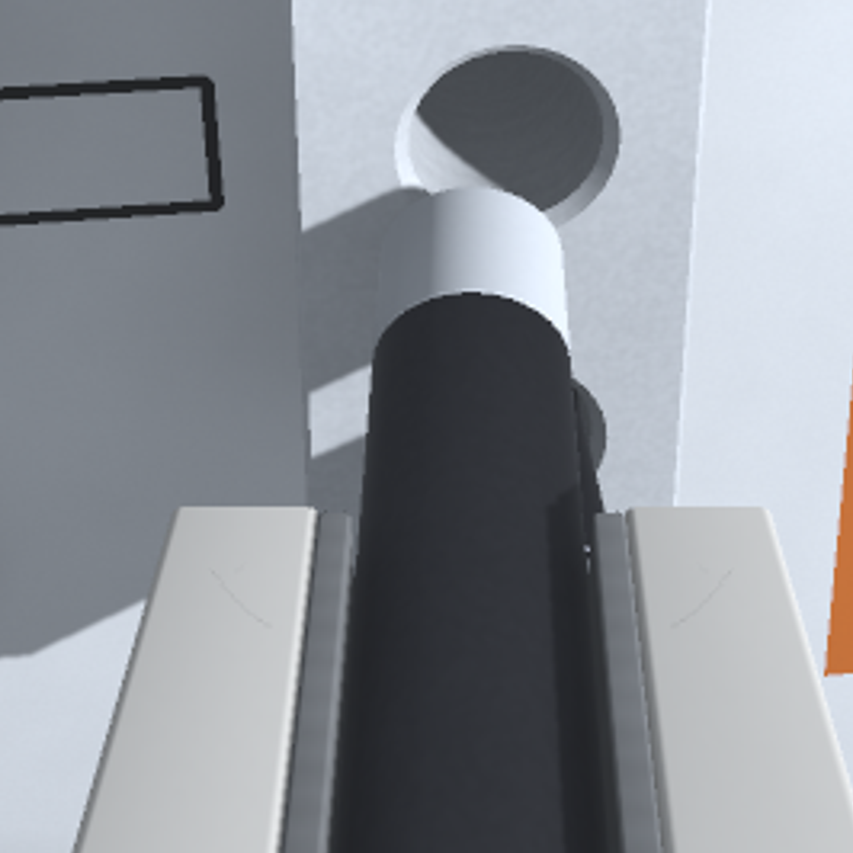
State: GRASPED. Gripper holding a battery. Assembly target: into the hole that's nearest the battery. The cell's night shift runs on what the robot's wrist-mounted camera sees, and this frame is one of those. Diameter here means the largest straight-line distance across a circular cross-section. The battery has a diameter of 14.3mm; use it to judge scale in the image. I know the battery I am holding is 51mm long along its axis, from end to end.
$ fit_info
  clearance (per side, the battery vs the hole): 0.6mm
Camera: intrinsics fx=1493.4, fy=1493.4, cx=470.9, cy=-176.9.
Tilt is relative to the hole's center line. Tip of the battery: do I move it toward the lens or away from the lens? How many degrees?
Away from the lens, 4.0°
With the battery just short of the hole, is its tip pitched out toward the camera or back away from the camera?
Out toward the camera
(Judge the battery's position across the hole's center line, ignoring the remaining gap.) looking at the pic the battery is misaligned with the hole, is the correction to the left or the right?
to the right
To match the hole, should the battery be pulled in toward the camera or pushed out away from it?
Pulled in
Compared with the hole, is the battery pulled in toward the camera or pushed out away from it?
Pushed out
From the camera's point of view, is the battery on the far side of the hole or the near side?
The far side
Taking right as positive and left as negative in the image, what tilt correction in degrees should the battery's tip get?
-6.3°
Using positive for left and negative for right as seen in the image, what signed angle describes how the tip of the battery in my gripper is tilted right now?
-6.3°
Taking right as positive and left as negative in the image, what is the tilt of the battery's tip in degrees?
6.3°
